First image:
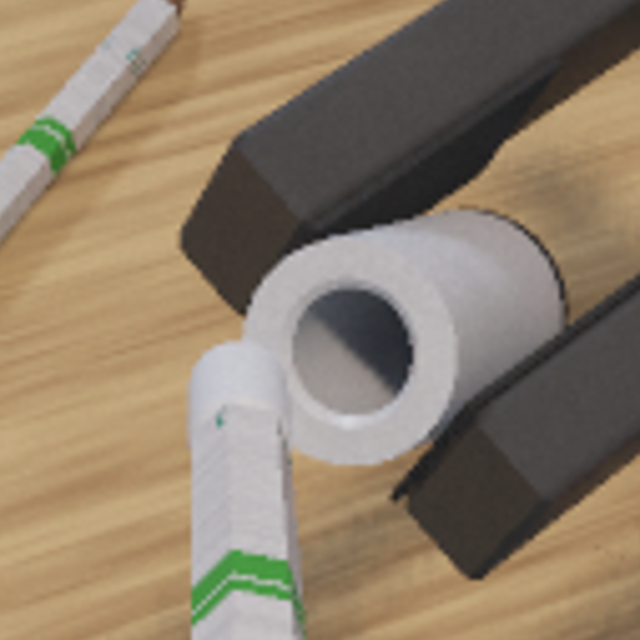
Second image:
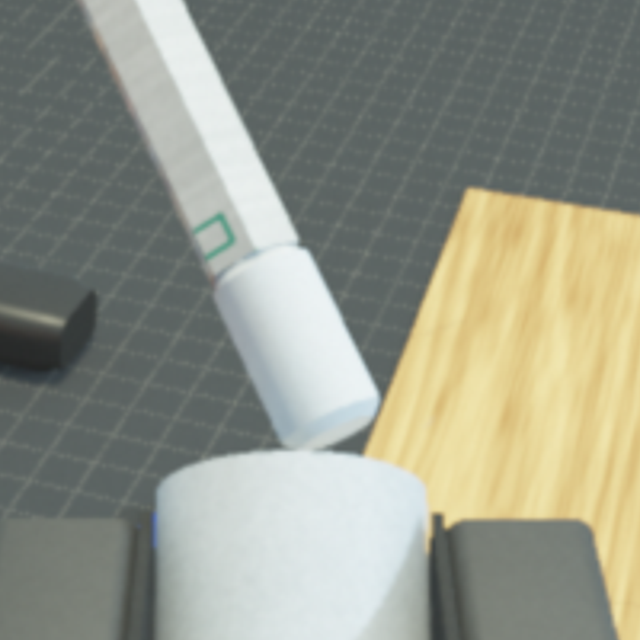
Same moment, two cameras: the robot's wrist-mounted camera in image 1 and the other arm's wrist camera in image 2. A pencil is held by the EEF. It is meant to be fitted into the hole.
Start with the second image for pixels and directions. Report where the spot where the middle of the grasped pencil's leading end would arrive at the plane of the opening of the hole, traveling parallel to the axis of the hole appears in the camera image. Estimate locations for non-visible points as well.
(337, 523)

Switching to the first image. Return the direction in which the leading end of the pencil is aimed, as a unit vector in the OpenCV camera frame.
[-0.03, -0.47, 0.88]

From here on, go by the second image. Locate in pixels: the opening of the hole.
(291, 496)

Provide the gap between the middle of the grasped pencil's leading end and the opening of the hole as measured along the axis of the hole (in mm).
7.1 mm

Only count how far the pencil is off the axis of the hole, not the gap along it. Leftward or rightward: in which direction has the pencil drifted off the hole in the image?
Rightward

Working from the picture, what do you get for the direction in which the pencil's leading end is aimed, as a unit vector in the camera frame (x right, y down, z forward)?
[0.42, 0.87, -0.26]

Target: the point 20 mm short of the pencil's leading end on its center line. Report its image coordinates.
(227, 206)

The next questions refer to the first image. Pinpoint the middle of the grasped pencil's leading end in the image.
(238, 383)

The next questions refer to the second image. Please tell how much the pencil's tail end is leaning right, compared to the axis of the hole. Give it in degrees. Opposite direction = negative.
-25

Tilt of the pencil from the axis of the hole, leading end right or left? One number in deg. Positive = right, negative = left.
25

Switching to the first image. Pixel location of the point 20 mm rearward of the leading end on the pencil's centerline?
(242, 472)

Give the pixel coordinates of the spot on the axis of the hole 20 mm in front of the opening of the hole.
(259, 383)

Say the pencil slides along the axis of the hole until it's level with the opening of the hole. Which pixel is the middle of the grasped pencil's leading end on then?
(269, 372)

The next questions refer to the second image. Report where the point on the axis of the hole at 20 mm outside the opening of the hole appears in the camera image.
(290, 243)

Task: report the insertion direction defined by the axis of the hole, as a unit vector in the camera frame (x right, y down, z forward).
[0.00, 0.91, -0.42]

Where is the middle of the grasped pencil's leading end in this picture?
(336, 433)

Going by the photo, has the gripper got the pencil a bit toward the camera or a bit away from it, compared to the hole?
A bit away from the camera, 6.6 mm.

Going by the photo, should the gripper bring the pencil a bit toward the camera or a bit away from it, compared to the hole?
A bit toward the camera, 6.6 mm.

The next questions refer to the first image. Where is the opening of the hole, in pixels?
(348, 353)

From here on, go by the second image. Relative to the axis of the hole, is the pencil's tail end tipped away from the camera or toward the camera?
toward

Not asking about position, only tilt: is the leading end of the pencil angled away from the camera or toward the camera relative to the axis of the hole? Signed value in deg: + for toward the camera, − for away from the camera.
-9

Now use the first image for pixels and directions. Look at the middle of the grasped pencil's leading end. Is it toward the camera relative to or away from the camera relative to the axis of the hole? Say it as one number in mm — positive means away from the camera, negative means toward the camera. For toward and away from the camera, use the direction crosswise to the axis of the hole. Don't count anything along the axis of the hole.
7.4

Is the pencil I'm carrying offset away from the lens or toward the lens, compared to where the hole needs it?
It's offset away from the lens.
